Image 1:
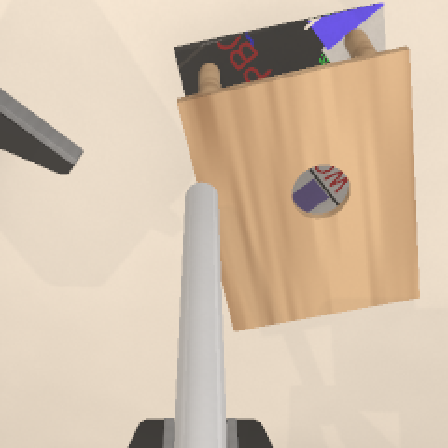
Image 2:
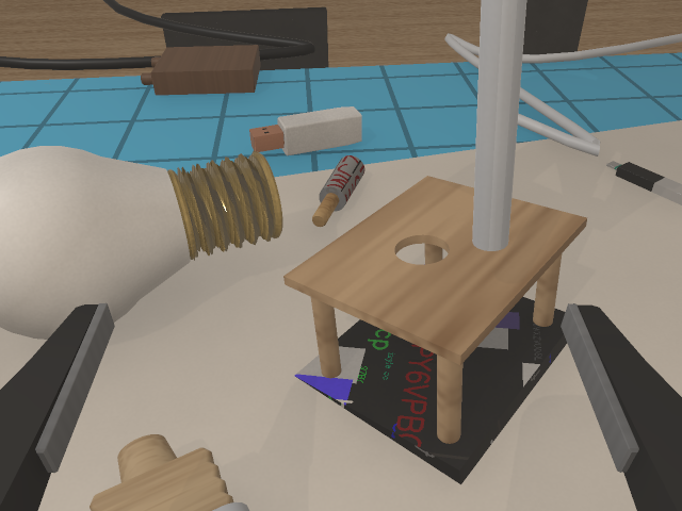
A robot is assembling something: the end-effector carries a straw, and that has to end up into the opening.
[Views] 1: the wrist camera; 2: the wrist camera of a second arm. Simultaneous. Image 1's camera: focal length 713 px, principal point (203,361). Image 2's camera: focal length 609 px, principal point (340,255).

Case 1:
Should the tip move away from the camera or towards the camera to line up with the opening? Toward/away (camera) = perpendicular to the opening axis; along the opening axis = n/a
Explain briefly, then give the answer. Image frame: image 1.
Image 1: tip at (201,198), opening at (321,192)
Image 2: tip at (490,241), opening at (421,249)
Let g be the gap along the axis, d the offset away from image 1's camera, and s the offset to the right in image 1
s ≈ -23.4 mm
In image 1 it looks -6.0 mm out along the axis: 0.46 g + 0.88 d + 0.14 s = -6.0
In image 2 it looks 1.2 mm out along the axis: 0.84 g + 0.44 d + 0.32 s = 1.2
Solving: g = 16.5 mm, d = -11.7 mm
Final answer: away

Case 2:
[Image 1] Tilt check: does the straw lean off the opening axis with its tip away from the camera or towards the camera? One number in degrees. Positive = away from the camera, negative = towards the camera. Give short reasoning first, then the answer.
Tip at (201,198)
50 mm back along its center line: (200,368)
If it were straight, that would be at (202,369)
The difference has a component of 1.6 px towards the camera
At about 5.84 px/mm, that's 1.6 / 5.84 = 0.3 mm
Its rear end leans asin(0.3 / 50) = 0° that way
Final answer: 0
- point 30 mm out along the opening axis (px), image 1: (342,268)
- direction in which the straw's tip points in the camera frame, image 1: [0.00, -0.63, 0.78]
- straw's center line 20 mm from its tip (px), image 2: (496,136)
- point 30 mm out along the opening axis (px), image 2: (419,123)
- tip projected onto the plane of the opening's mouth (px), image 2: (486,313)
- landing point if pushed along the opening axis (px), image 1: (201,161)

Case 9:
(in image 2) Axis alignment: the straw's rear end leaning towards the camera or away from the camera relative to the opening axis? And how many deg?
0 degrees
